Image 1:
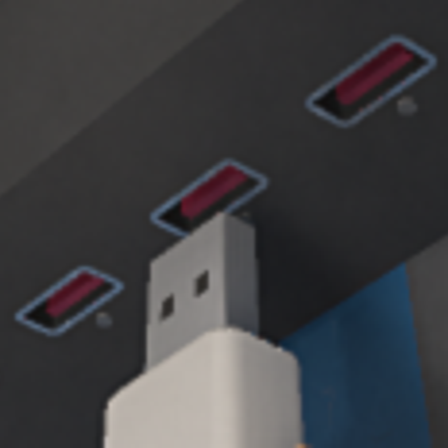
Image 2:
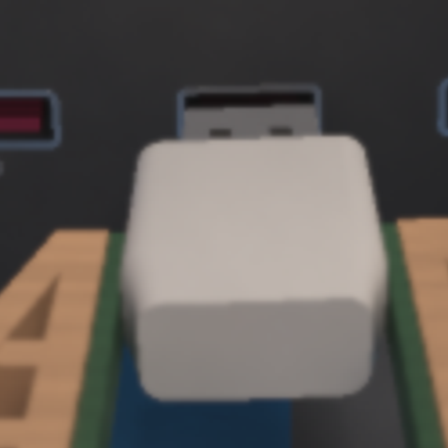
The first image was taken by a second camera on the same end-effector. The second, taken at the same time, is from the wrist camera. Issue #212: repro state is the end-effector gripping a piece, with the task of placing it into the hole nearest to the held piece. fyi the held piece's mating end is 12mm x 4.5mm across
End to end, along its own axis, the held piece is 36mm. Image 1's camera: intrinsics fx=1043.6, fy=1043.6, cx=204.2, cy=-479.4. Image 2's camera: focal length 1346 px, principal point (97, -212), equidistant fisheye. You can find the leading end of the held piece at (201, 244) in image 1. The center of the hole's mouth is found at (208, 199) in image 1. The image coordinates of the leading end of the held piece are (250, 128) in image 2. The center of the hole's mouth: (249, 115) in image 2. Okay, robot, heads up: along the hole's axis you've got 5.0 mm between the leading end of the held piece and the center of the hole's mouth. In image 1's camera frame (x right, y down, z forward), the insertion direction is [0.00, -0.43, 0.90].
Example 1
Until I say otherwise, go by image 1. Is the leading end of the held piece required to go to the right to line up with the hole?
yes
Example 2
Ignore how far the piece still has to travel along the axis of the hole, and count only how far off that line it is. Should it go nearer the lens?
No
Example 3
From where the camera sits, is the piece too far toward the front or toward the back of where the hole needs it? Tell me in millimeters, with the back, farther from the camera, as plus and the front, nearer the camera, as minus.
-1 mm
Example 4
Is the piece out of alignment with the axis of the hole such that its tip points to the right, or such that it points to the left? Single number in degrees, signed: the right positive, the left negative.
0.3
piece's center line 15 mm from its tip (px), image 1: (201, 417)
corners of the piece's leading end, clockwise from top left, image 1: (149, 261), (222, 208), (255, 225), (182, 278)
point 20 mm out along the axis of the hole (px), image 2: (252, 216)
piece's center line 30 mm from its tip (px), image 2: (254, 303)
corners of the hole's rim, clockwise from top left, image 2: (183, 94), (314, 90), (314, 135), (185, 139)
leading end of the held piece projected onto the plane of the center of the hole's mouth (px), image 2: (249, 106)
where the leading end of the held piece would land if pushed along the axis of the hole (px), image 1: (201, 195)
